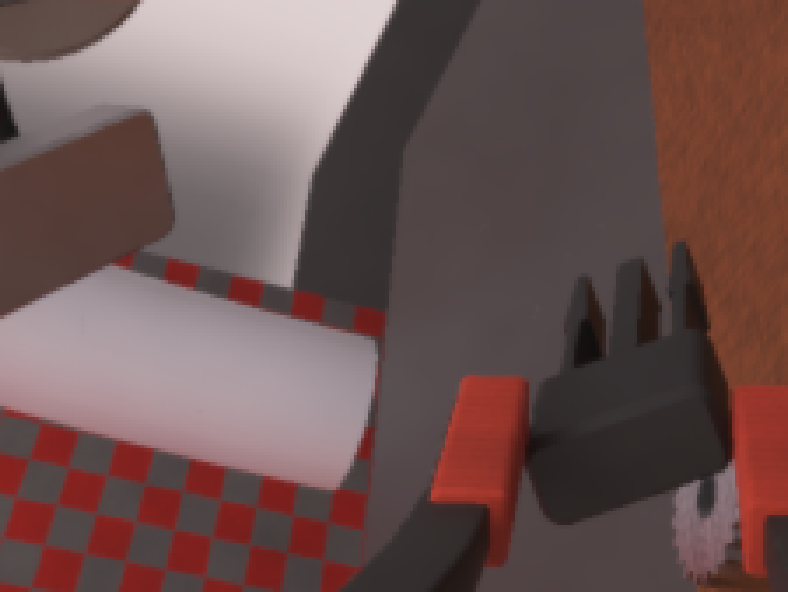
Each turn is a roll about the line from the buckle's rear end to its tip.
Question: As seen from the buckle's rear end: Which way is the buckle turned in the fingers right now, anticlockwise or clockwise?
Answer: Anticlockwise
